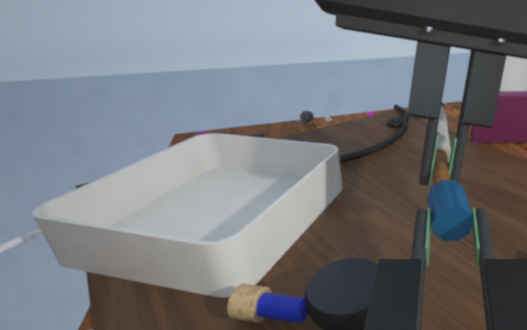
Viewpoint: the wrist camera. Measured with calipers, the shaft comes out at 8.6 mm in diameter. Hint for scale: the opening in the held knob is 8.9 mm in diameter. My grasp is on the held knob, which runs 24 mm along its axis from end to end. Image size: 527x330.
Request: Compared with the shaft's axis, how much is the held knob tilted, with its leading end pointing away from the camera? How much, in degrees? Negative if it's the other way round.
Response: 0
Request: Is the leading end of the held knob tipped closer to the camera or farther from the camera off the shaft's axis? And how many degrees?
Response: 0 deg
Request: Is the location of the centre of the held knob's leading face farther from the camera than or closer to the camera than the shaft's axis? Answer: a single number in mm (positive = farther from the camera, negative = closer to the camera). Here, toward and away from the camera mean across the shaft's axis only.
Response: 4.6
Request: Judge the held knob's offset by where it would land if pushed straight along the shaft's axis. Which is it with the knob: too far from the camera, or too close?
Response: Too far from the camera, 4.6 mm.
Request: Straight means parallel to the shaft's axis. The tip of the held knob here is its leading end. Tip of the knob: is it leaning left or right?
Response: Left.
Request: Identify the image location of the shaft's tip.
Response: [442, 186]
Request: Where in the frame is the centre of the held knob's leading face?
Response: [446, 196]
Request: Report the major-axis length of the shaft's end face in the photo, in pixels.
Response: 17
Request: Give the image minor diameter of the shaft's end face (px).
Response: 15
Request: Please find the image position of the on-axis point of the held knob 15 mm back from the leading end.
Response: [450, 213]
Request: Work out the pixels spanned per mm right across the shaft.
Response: 2.0
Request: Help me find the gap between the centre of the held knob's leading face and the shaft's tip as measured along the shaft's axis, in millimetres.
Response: 1.9
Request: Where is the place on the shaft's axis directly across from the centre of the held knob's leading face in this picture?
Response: [442, 188]
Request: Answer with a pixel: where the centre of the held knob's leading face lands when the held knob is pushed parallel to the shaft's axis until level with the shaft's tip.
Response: [446, 194]
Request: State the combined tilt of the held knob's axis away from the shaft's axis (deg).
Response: 4
